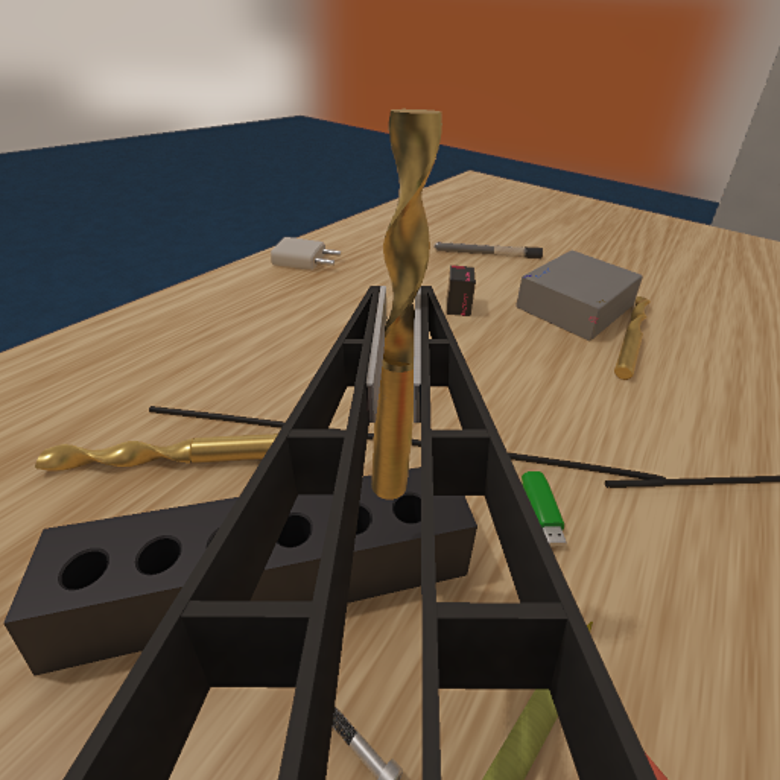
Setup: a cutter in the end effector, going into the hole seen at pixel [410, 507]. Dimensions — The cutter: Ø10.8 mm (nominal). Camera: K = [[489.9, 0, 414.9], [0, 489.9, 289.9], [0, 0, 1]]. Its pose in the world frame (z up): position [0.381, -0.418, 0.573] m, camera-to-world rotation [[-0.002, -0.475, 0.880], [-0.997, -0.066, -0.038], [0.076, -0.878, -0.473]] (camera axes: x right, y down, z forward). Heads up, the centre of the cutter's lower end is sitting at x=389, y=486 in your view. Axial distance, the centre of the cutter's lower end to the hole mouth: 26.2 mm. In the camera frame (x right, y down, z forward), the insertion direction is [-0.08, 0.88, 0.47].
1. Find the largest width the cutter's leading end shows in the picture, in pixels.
28 px
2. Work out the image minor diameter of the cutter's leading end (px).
23 px
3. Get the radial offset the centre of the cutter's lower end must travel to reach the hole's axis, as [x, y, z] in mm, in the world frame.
[13.5, -8.3, 0.0]
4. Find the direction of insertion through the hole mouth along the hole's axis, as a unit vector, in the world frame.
[0.00, 0.00, -1.00]
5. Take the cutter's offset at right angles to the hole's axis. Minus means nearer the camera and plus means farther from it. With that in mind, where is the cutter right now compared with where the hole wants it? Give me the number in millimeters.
-13.9 mm
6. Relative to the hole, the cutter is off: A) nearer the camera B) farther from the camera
A
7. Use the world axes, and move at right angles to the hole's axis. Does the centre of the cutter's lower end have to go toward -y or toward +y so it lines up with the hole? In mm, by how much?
-y, 8.3 mm
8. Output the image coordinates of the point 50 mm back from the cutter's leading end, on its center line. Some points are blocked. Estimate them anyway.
x=398, y=352
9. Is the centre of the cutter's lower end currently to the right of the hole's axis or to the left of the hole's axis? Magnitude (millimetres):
left, 7.6 mm
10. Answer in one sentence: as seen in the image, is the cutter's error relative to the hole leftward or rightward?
Its error is leftward.
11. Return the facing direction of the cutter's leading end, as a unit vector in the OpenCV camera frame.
[-0.08, 0.88, 0.47]
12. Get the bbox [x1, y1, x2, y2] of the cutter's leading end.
[374, 475, 403, 498]
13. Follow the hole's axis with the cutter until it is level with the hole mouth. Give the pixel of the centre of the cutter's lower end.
x=385, y=541
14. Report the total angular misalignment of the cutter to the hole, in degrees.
0°
